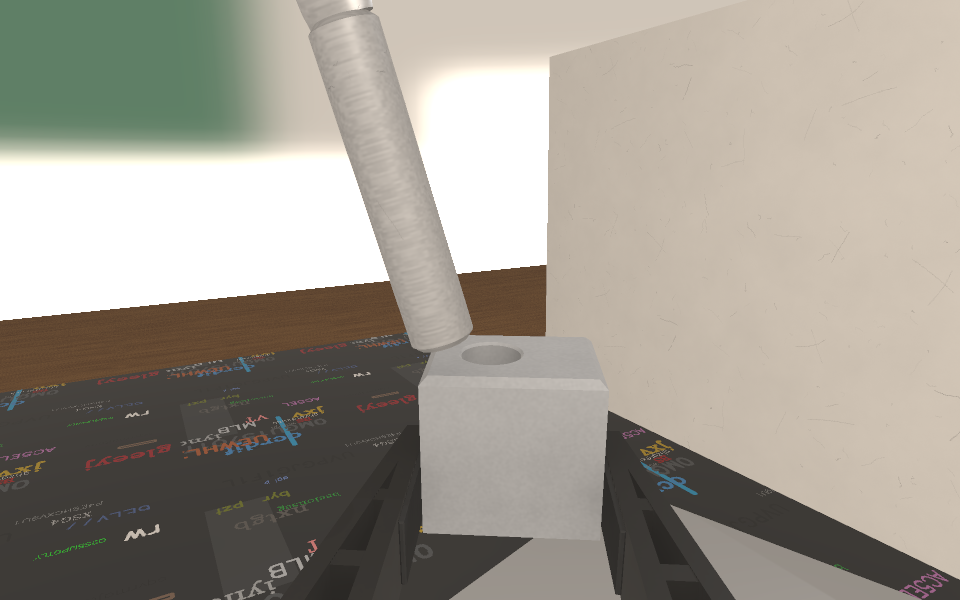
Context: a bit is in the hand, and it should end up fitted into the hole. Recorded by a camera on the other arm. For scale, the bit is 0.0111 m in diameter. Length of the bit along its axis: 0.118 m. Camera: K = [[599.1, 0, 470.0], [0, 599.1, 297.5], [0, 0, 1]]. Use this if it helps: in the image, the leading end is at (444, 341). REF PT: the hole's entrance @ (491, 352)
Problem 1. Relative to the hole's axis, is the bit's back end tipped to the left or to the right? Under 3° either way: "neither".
left

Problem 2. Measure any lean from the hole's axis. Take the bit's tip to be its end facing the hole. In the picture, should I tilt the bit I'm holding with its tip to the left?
Yes

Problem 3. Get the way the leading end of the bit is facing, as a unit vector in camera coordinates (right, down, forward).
[0.28, 0.93, 0.25]

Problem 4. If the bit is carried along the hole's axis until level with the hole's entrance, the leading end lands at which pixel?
(444, 374)

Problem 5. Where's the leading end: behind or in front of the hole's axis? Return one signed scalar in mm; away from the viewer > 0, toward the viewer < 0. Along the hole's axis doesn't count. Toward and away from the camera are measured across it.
-10

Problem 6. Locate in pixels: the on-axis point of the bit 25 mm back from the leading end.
(399, 201)

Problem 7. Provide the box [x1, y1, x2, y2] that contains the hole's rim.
[461, 342, 520, 364]
